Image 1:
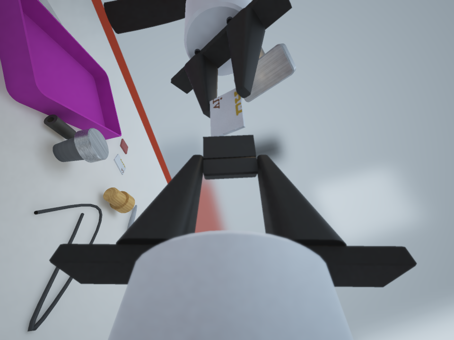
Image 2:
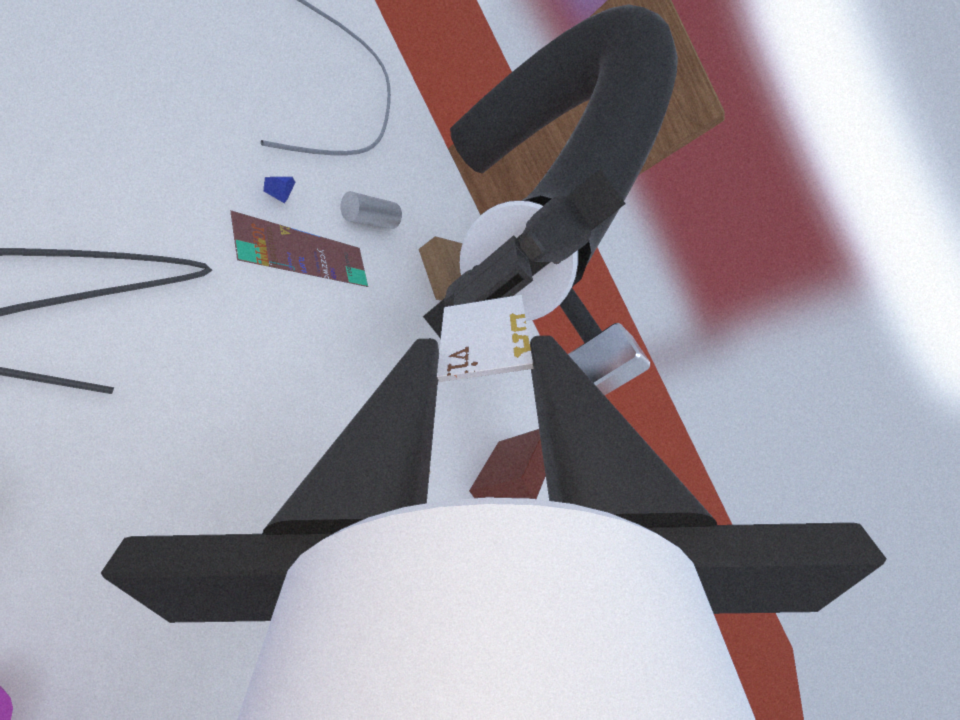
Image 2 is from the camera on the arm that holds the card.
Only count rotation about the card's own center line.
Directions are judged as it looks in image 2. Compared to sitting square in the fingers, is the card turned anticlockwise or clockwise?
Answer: anticlockwise
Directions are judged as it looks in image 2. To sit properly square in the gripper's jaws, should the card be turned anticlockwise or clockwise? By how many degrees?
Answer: clockwise, 9.0°
